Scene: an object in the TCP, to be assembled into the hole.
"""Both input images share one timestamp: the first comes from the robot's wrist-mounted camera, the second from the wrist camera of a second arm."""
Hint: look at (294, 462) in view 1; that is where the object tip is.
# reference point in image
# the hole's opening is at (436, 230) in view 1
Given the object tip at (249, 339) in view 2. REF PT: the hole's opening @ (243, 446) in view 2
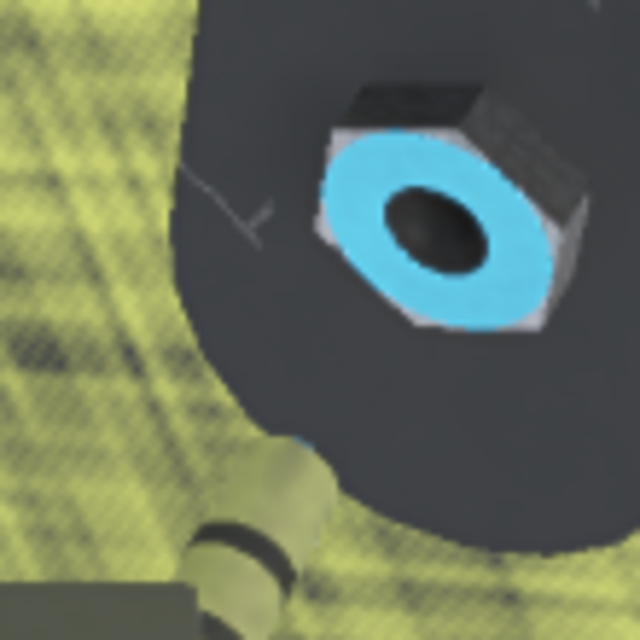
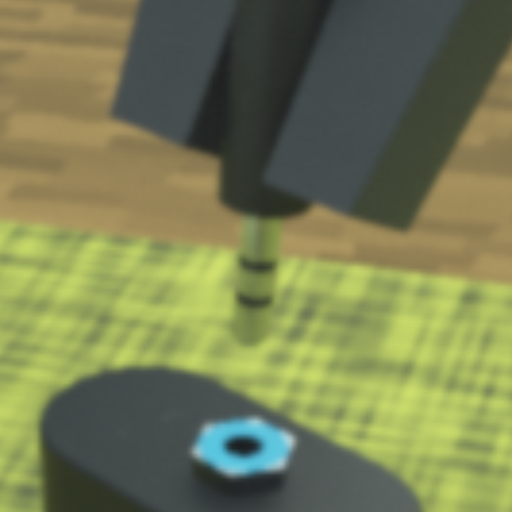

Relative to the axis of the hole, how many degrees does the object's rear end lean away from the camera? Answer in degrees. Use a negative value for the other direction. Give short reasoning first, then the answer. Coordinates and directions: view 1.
If it were straight, the object would be seen about 53° from end-on
It's seen about 54° from end-on
Its rear end leans 54 - 53 = 1° further from the camera, so its tip points nearer to the camera
Answer: 1

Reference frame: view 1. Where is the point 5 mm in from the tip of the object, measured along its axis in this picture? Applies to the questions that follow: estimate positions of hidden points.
(234, 578)

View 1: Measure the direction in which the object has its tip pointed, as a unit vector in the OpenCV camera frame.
[0.43, -0.58, 0.69]

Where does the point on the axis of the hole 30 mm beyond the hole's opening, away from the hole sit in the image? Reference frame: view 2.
(252, 151)

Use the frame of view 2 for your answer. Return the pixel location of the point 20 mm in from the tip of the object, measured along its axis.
(273, 132)

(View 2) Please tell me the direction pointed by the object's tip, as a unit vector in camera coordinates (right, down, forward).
[-0.02, 0.81, 0.58]

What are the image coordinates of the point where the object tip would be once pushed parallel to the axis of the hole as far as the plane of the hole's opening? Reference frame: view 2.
(245, 446)

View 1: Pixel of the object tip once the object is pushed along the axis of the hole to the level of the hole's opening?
(440, 235)
